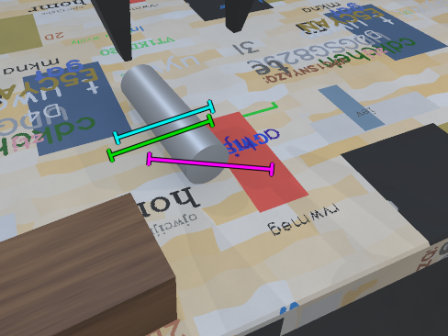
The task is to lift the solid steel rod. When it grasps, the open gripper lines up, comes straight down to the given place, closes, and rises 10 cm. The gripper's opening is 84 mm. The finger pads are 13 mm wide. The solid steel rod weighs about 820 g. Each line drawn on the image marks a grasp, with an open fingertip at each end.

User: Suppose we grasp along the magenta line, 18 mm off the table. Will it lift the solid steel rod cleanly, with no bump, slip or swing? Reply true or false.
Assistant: false
